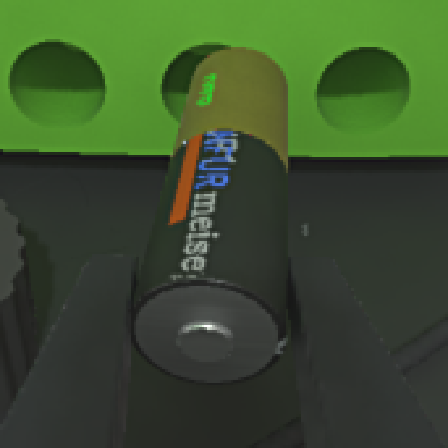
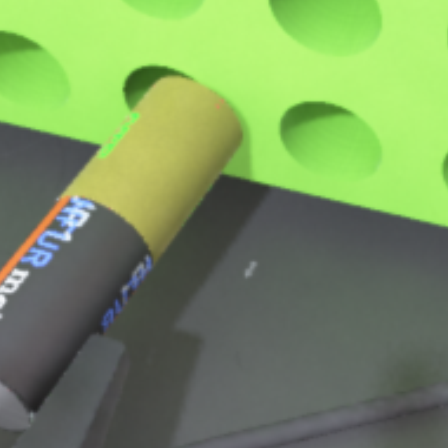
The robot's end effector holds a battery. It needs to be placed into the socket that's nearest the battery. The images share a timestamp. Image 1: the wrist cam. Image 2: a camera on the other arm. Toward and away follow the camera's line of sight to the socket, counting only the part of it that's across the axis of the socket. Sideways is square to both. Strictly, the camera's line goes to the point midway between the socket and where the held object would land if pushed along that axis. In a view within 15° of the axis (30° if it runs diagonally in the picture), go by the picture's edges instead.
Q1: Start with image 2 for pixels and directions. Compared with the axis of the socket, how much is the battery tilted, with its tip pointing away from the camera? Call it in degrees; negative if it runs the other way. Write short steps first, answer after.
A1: If it were straight, the battery would be seen about 51° from end-on
It's seen about 56° from end-on
Its back end leans 56 - 51 = 5° farther from the camera, so its tip points closer to the camera
=> -5

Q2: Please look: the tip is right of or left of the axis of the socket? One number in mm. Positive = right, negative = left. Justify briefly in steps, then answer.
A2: Tip at (197, 115), socket at (172, 106)
Gap along the axis ≈ 1.3 mm
Pushed straight in, it lands at (199, 111)
Its miss has a component of 25.6 px right
Scale that way ≈ 5.04 px/mm
Offset = 25.6 / 5.04 = 5.1 mm
=> 5.1

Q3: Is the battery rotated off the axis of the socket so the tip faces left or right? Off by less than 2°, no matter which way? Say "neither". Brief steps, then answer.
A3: Tip at (197, 115)
50 mm back along its center line: (51, 303)
If it were straight, that would be at (78, 306)
The difference has a component of 24.7 px left
At about 5.85 px/mm, that's 24.7 / 5.85 = 4.2 mm
Its back end leans asin(4.2 / 50) = 5° that way, so its tip points right
=> right

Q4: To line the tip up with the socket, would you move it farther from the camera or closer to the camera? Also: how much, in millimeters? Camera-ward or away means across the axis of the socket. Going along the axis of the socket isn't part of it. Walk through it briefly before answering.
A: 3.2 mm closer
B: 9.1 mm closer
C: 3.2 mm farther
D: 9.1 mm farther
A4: Image 2: tip at (197, 115), socket at (172, 106)
Image 1: tip at (239, 91), socket at (211, 89)
Let g be the gap along the axis, d the offset away from image 2's camera, and s the offset to the right in image 2
s ≈ 5.1 mm
In image 2 it looks -1.1 mm out along the axis: 0.77 g + 0.63 d - 0.01 s = -1.1
In image 1 it looks 6.0 mm across the axis (right is positive): -0.54 d + 0.84 s = 6.0
Solving: g = 1.2 mm, d = -3.2 mm
=> C
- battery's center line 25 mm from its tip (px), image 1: (231, 154)
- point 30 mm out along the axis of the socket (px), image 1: (215, 162)
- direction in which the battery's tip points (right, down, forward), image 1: [0.10, -0.44, 0.89]
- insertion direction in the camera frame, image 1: [-0.01, -0.41, 0.91]
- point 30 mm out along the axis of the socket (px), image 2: (104, 212)
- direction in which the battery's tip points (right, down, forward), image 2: [0.38, -0.66, 0.65]
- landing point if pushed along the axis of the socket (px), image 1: (239, 88)
